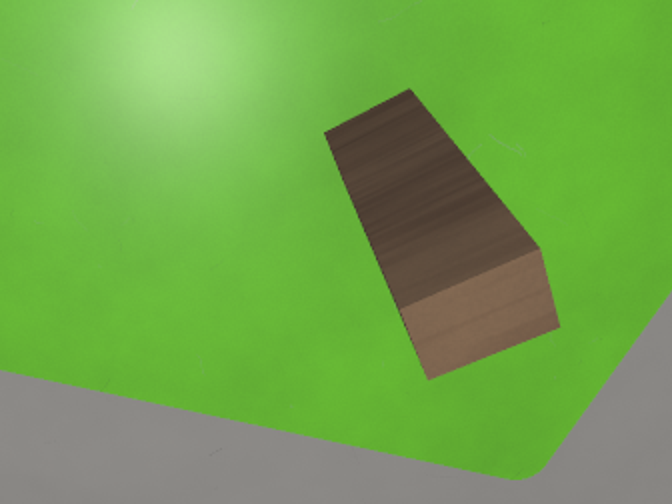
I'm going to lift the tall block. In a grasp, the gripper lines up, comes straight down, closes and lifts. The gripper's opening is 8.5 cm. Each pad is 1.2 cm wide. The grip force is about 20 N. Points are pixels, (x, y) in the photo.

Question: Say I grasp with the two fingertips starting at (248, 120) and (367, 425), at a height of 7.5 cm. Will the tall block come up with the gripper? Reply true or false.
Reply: false
